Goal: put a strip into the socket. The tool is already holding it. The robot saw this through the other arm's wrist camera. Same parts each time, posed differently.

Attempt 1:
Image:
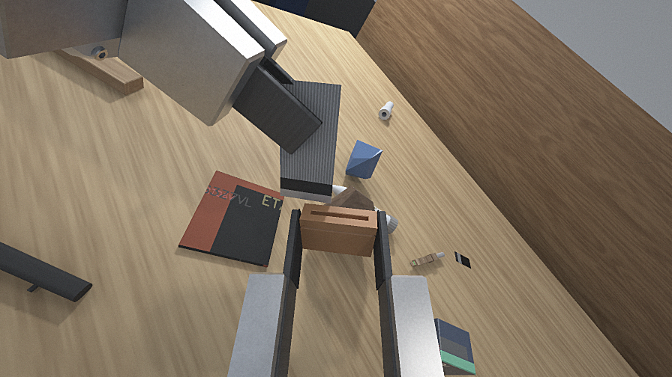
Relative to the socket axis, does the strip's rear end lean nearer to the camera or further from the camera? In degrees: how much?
further, 15 degrees
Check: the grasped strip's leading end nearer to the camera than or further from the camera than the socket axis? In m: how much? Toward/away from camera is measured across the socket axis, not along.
further, 0.011 m
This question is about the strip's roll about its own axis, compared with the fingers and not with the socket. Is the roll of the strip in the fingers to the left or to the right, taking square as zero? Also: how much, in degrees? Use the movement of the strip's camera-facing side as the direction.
0 degrees
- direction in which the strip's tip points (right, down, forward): [-0.09, 0.90, 0.43]

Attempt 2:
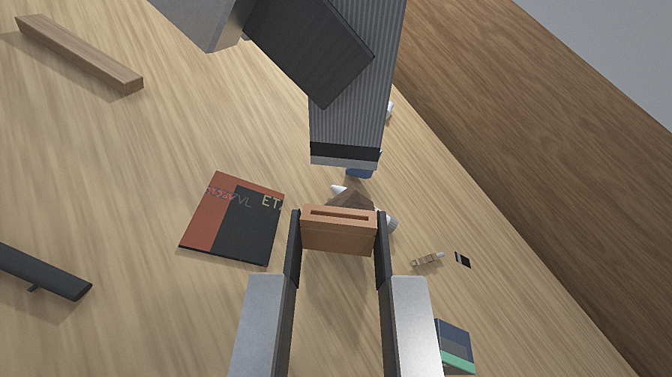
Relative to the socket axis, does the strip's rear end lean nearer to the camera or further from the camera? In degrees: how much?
0 degrees
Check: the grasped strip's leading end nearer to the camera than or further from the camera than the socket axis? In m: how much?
0.000 m
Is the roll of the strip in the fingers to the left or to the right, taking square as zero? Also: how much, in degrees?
right, 7 degrees
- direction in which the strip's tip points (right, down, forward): [-0.03, 0.76, 0.65]

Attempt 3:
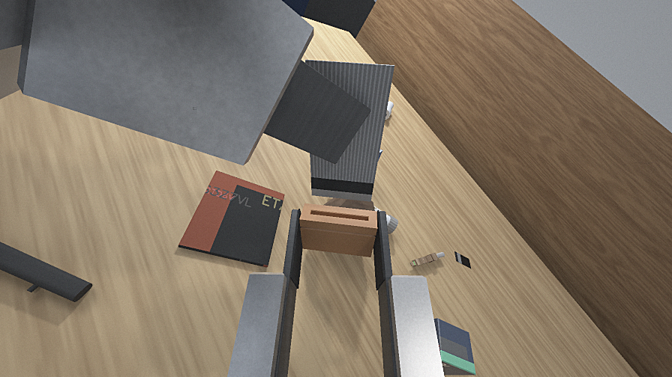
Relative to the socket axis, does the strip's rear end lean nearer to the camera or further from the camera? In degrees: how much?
0 degrees
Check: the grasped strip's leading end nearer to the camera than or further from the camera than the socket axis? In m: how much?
0.000 m
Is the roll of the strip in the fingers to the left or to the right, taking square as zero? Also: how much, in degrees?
left, 31 degrees
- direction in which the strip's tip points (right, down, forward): [-0.03, 0.76, 0.65]

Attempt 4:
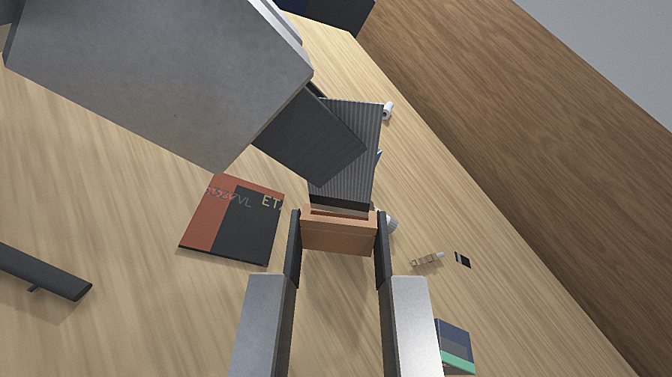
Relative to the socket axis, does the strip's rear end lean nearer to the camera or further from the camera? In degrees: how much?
nearer, 8 degrees
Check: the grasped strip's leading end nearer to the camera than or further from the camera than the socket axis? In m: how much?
nearer, 0.003 m
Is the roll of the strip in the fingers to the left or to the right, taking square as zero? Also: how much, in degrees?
left, 24 degrees
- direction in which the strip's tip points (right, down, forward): [0.02, 0.66, 0.75]

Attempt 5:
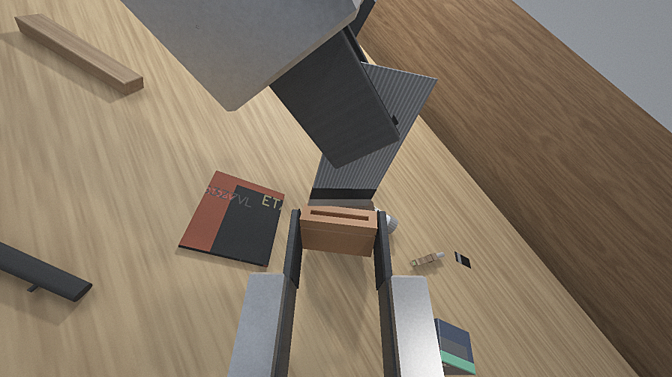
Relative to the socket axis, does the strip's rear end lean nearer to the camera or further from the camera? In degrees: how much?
nearer, 3 degrees
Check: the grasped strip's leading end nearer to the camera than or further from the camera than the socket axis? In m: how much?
nearer, 0.008 m
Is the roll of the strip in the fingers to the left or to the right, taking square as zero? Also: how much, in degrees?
right, 21 degrees
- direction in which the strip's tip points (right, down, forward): [-0.26, 0.68, 0.68]

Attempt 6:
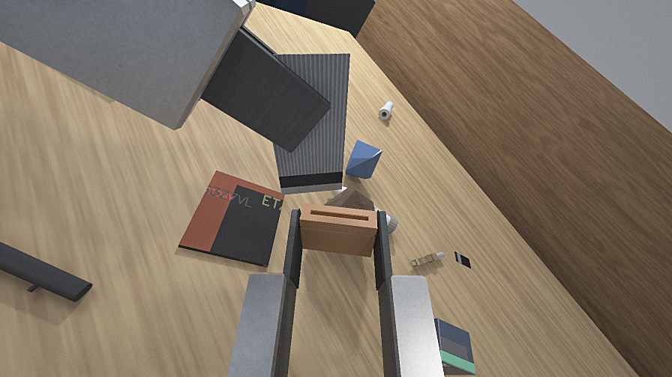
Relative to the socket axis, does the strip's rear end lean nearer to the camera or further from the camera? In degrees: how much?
nearer, 3 degrees
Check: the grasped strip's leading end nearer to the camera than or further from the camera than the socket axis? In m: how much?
further, 0.002 m
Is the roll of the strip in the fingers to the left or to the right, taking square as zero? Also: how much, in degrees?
0 degrees
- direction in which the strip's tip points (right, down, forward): [-0.03, 0.73, 0.69]

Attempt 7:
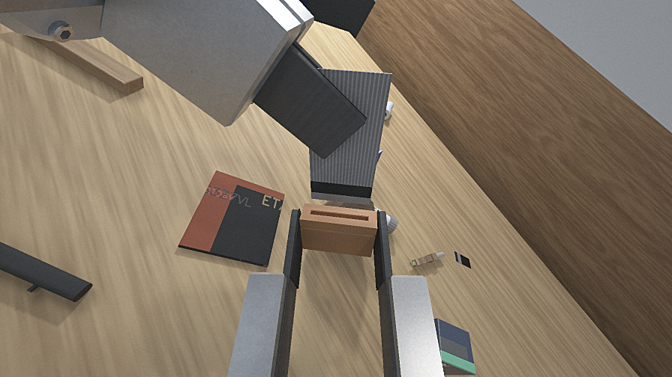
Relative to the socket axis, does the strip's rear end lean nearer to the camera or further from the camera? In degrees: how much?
0 degrees
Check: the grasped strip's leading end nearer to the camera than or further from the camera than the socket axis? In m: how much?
0.000 m
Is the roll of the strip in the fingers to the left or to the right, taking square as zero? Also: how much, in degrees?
0 degrees
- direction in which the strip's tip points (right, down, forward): [-0.03, 0.76, 0.65]

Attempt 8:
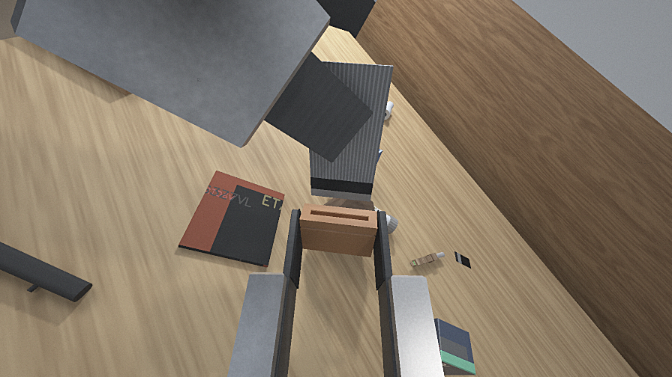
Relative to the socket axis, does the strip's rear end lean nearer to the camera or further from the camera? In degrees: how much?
0 degrees
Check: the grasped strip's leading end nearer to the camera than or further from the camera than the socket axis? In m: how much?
0.000 m
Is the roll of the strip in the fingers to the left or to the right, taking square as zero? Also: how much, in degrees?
left, 30 degrees
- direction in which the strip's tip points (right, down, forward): [-0.03, 0.76, 0.65]
